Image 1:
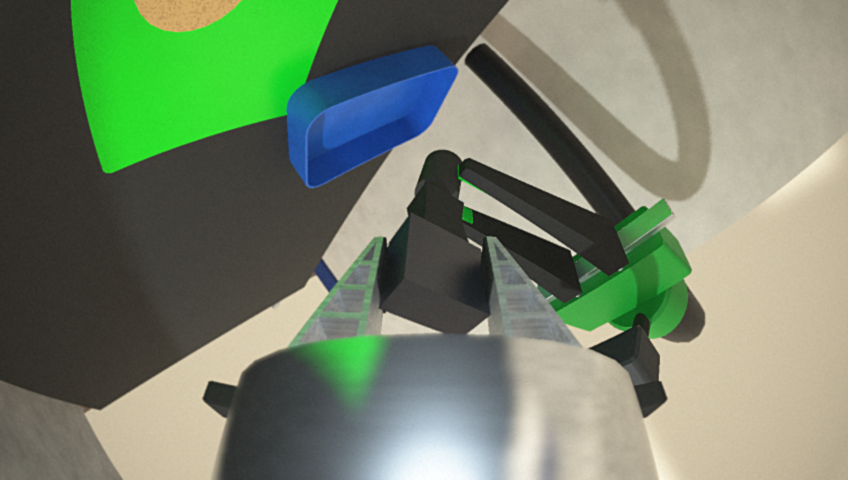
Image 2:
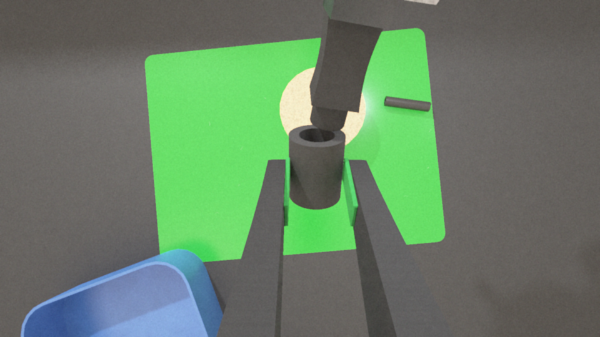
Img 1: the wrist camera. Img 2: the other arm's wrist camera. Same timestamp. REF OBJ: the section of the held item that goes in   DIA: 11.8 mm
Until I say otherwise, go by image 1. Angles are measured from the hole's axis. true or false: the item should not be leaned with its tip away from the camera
true

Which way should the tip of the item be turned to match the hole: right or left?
Right

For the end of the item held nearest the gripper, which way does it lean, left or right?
right

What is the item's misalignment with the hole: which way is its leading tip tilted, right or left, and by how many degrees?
Left, 8 degrees

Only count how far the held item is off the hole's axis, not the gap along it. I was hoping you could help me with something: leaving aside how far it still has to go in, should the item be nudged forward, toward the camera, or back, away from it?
back

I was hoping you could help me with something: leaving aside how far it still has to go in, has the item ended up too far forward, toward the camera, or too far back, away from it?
forward

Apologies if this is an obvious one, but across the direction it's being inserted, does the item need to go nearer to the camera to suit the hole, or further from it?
further
